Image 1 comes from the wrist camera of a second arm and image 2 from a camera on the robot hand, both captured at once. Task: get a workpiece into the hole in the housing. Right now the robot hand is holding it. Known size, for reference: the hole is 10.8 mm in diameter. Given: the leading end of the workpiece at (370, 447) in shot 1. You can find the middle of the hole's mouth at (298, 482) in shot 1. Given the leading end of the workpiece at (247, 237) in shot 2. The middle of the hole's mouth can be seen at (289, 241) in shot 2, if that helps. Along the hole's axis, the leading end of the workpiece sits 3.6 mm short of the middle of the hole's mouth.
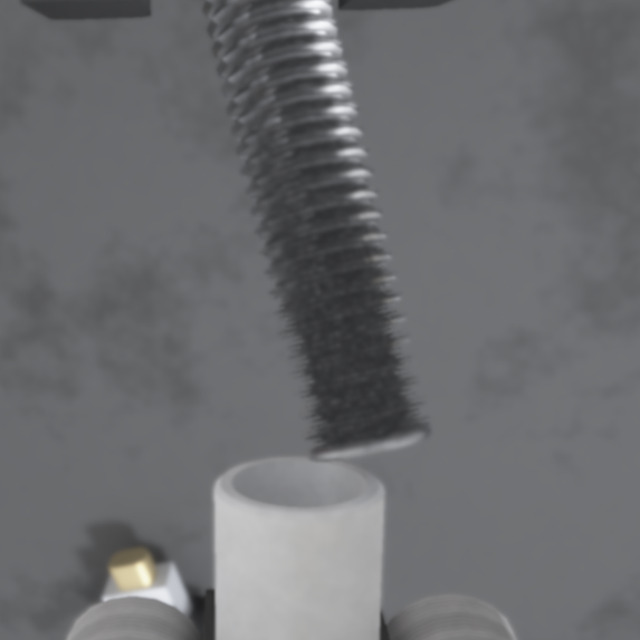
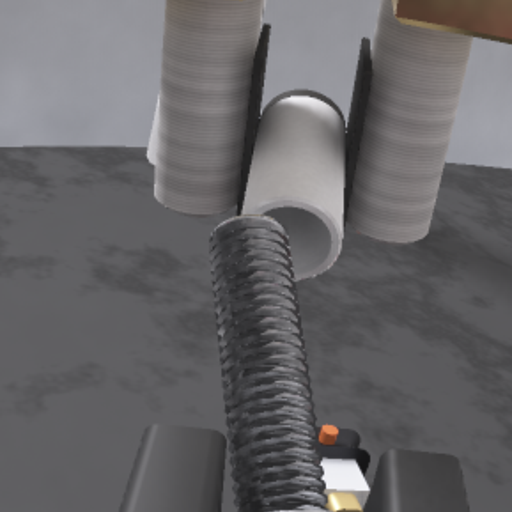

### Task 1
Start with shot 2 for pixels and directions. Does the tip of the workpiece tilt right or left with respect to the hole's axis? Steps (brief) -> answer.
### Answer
Tip at (247, 237)
30 mm back along its center line: (275, 457)
If it were straight, that would be at (217, 411)
The difference has a component of 64.0 px right
At about 9.66 px/mm, that's 64.0 / 9.66 = 6.6 mm
Its rear end leans asin(6.6 / 30) = 13° that way, so its tip points left
Answer: left
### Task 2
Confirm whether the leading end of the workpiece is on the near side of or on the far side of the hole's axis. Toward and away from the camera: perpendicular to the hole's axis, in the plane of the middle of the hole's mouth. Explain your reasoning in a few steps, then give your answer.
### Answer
Shot 2: tip at (247, 237), hole at (289, 241)
Shot 1: tip at (370, 447), hole at (298, 482)
Let g be the gap along the axis, d the offset away from shot 2's camera, and s the offset to the right in shot 2
s ≈ -5.3 mm
In shot 2 it looks 0.1 mm out along the axis: 0.58 g + 0.81 d + 0.03 s = 0.1
In shot 1 it looks 2.7 mm out along the axis: 0.94 g + 0.35 d - 0.03 s = 2.7
Solving: g = 3.5 mm, d = -2.2 mm
Answer: near side
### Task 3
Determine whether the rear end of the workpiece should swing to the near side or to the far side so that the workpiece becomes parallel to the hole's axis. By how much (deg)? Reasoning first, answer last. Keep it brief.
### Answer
If it were straight, the workpiece would be seen about 36° from end-on
It's seen about 51° from end-on
Its rear end leans 51 - 36 = 15° to the far side, so its tip points to the near side
Answer: near side, 15 degrees
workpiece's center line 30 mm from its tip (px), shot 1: (281, 66)
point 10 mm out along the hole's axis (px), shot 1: (300, 359)
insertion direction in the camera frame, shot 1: [0.01, 0.97, 0.25]
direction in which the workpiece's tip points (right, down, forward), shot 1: [0.23, 0.97, -0.01]
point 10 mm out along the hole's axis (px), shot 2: (284, 289)
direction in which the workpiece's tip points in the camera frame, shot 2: [-0.09, -0.90, 0.43]
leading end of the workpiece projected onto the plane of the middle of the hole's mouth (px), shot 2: (250, 221)
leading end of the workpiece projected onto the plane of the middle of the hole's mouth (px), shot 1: (369, 492)
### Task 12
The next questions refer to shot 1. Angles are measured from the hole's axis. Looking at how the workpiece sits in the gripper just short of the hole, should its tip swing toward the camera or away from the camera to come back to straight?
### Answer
Its tip should swing 13° away from the camera.
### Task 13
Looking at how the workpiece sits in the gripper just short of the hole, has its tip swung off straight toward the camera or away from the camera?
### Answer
Its tip has swung 13° toward the camera.
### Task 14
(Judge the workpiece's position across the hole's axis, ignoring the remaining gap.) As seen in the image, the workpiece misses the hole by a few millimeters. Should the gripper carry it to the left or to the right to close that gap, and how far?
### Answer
To the left, 5.5 mm
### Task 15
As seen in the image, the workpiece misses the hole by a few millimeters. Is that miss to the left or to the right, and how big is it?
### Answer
To the right, 5.5 mm
